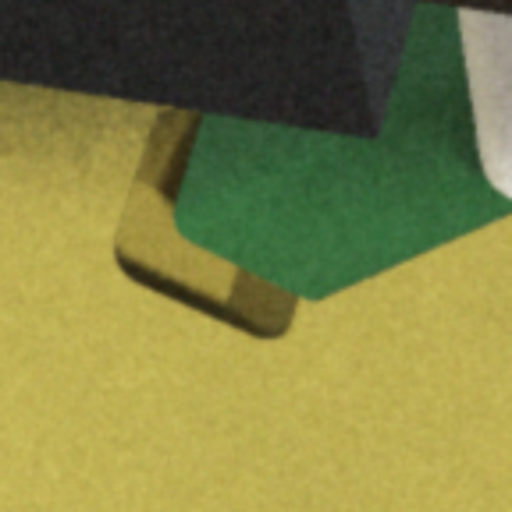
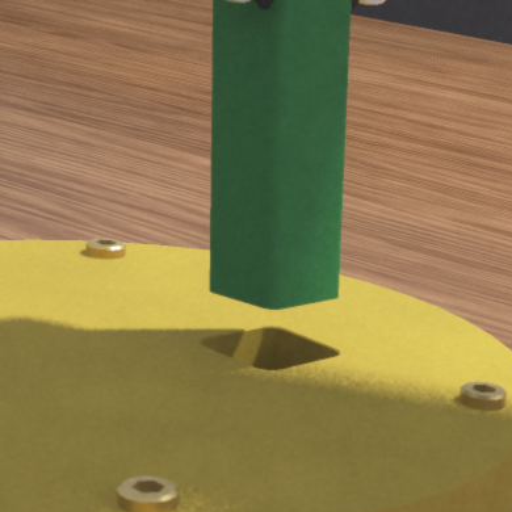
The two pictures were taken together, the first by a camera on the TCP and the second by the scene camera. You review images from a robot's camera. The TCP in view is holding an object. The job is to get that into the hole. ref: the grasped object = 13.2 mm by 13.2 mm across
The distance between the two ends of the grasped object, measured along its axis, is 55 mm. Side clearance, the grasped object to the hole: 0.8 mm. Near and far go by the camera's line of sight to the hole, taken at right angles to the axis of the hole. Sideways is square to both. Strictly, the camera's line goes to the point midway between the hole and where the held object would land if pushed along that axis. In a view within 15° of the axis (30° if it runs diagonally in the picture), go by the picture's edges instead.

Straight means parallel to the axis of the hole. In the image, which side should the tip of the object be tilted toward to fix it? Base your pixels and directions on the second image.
Left
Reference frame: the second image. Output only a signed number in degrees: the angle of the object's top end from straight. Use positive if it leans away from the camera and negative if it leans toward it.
2
